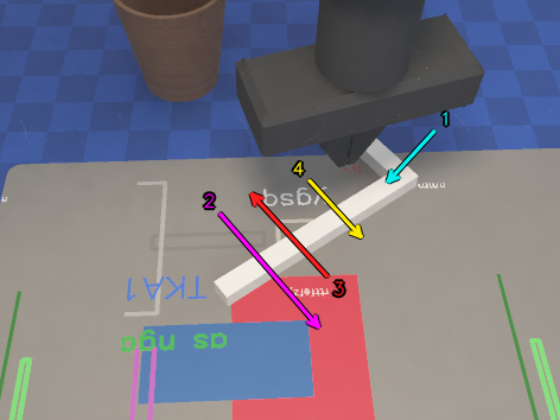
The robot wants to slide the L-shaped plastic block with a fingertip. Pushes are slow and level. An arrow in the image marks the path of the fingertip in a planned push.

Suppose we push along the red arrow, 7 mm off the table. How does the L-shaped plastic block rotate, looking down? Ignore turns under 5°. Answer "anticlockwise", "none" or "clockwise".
clockwise
